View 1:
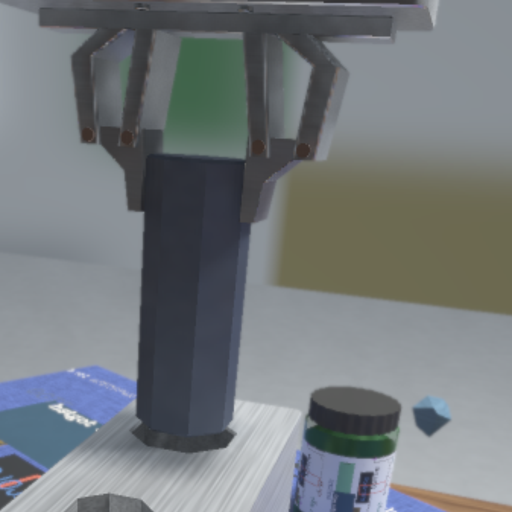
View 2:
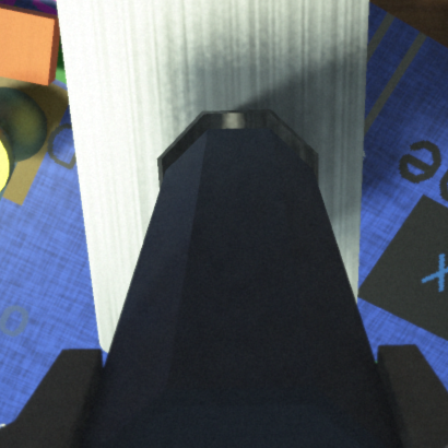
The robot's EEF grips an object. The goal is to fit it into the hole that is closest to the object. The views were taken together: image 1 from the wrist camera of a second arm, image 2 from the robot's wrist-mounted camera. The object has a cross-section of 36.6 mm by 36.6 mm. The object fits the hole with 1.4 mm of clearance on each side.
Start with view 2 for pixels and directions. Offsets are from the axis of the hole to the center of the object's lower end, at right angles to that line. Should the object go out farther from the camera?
No

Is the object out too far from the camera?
Yes

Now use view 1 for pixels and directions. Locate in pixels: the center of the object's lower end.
x=184, y=420

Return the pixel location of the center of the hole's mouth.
x=183, y=431

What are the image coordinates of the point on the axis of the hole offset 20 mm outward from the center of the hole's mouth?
x=186, y=384

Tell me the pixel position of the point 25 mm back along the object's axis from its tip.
x=188, y=360

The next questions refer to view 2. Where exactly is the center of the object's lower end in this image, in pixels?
x=239, y=197

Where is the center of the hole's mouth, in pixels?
x=239, y=187

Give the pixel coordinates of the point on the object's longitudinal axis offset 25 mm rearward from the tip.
x=240, y=239

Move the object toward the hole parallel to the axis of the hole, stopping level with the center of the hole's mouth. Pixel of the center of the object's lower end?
x=239, y=190

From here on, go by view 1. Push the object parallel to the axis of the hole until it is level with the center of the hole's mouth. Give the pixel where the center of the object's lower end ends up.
x=183, y=431
